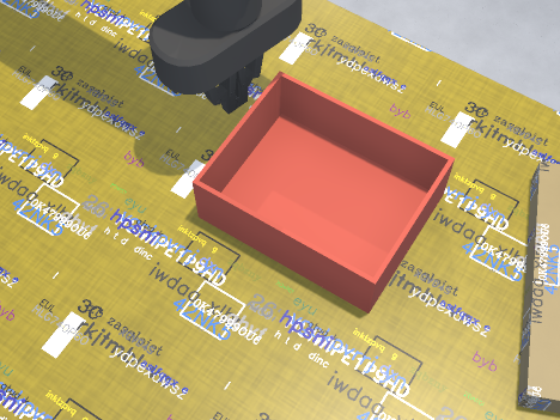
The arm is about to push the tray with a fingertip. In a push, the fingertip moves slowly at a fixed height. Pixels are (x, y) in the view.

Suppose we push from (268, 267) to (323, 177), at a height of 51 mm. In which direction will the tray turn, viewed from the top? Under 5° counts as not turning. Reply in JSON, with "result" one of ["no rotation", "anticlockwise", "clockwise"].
{"result": "no rotation"}
